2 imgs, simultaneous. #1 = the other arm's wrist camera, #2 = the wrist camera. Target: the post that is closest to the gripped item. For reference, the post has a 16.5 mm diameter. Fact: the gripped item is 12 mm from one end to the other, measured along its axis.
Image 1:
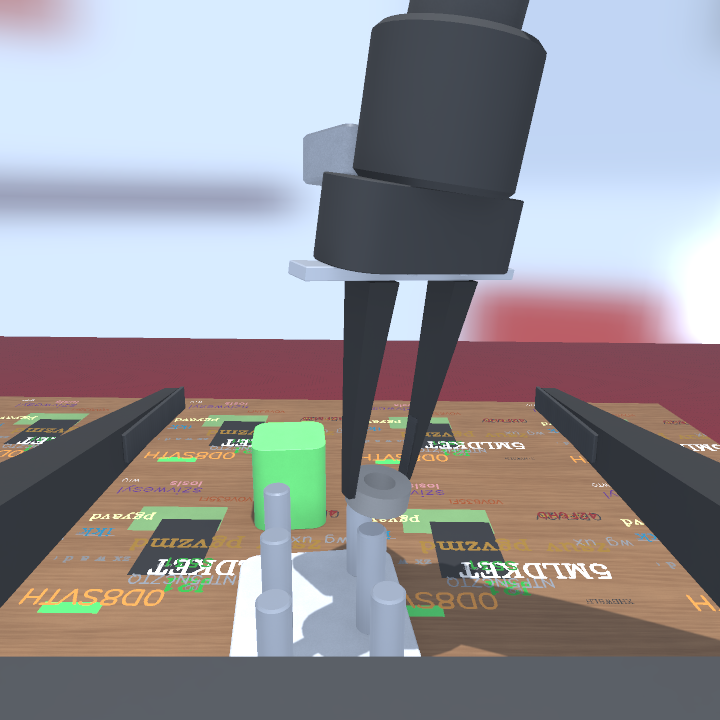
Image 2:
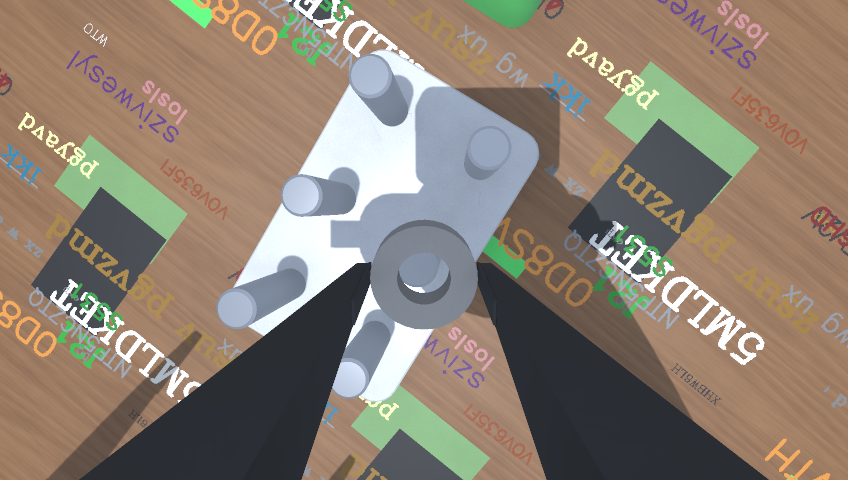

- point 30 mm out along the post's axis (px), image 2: (409, 278)

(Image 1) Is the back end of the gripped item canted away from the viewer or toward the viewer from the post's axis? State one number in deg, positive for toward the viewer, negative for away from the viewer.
3.6
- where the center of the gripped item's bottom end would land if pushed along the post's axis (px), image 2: (426, 263)
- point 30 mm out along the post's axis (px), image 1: (372, 479)
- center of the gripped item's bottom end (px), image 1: (376, 500)
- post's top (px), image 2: (416, 266)

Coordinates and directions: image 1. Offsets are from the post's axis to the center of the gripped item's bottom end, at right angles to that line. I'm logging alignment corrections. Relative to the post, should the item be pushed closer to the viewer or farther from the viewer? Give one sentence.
It should be pushed closer to the viewer.
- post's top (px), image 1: (371, 528)
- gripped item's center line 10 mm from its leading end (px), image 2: (423, 276)
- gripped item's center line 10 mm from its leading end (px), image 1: (379, 484)
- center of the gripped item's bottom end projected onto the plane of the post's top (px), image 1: (375, 525)
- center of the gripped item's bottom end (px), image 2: (423, 268)
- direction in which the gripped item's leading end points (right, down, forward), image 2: [0.00, -0.20, 0.98]

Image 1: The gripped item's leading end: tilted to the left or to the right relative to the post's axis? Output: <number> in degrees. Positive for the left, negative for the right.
8.0

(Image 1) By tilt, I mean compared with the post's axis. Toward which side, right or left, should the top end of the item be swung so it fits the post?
left
